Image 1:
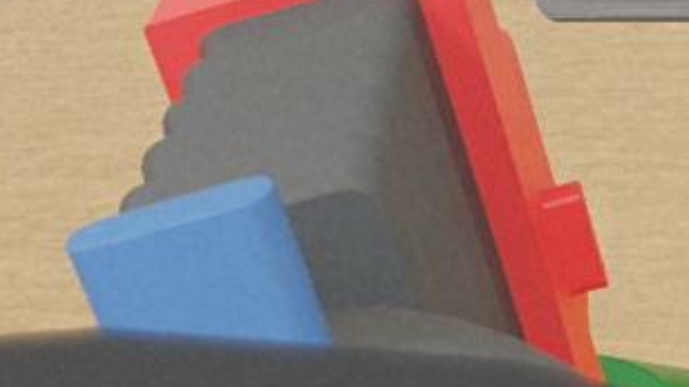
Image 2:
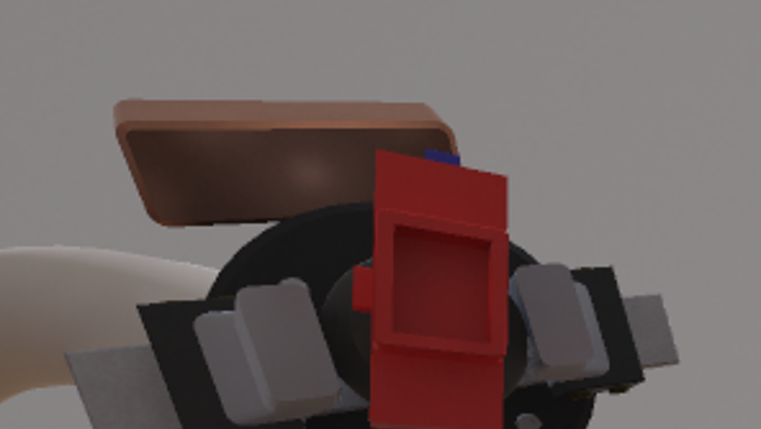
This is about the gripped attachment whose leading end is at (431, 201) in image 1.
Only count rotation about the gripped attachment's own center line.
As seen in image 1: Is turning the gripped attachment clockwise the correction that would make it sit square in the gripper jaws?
Yes
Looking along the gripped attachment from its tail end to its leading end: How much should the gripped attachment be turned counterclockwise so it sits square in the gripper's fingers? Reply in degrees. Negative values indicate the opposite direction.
-16
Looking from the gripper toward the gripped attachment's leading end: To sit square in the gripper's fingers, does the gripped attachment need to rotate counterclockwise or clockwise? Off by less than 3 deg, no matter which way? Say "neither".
Clockwise
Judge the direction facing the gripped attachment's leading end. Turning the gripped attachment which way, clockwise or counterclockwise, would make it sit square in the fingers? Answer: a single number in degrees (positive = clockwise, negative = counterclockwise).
-16
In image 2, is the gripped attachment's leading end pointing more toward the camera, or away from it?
Toward
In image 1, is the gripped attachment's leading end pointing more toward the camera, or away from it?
Away
